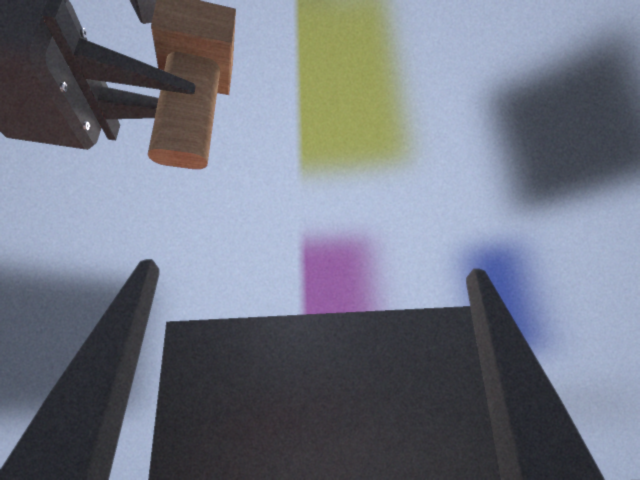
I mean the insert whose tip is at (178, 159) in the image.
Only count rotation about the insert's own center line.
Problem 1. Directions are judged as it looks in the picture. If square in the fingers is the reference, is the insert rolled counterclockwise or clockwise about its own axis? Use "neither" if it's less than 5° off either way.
neither

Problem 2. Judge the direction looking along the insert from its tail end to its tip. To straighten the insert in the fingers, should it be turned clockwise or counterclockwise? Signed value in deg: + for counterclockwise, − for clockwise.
-3
